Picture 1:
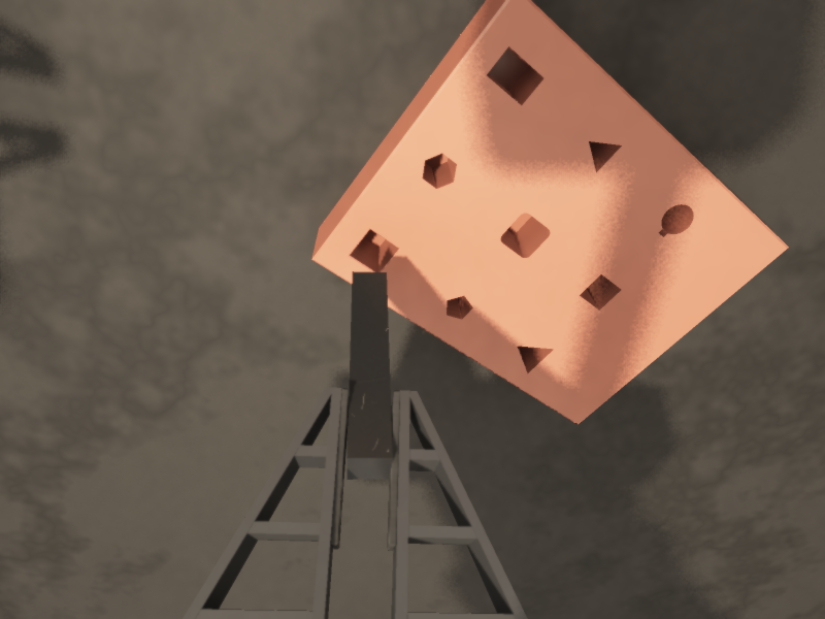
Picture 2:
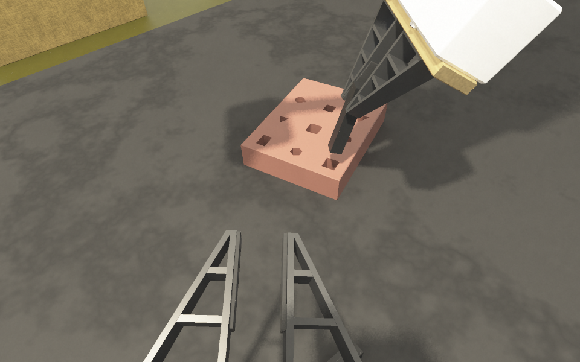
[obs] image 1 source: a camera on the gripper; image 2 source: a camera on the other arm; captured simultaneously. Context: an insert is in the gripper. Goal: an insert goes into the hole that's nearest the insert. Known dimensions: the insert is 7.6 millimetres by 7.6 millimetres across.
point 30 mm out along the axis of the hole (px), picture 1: (372, 319)

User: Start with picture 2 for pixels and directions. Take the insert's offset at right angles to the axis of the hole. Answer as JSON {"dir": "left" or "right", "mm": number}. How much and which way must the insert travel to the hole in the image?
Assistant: {"dir": "left", "mm": 1.8}

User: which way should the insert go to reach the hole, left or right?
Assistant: left
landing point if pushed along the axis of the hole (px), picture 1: (370, 258)
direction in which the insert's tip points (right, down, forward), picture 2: [-0.23, 0.69, 0.68]
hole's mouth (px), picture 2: (330, 163)
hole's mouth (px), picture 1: (374, 252)

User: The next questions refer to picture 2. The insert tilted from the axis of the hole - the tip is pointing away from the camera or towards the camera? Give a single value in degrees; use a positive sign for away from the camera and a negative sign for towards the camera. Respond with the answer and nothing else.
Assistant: -5

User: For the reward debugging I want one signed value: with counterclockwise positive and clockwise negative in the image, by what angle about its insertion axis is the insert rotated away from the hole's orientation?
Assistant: 33°

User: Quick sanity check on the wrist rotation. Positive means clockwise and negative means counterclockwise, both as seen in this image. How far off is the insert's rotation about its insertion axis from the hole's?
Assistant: -33°

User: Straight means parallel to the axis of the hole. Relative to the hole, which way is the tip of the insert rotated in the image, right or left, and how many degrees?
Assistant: Left, 14 degrees
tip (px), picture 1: (368, 284)
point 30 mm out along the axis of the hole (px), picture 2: (333, 127)
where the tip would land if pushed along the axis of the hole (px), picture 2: (333, 164)

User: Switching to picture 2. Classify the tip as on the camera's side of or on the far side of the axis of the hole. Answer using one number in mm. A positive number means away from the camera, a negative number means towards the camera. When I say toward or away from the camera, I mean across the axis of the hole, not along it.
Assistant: -0.6

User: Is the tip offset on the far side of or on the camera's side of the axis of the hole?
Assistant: camera's side

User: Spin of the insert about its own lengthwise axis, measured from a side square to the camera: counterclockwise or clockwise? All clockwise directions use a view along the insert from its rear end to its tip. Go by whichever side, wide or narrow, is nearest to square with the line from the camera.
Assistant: counterclockwise
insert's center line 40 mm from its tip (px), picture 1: (369, 441)
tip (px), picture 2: (334, 149)
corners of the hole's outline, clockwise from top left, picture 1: (370, 229), (399, 249), (378, 274), (349, 255)
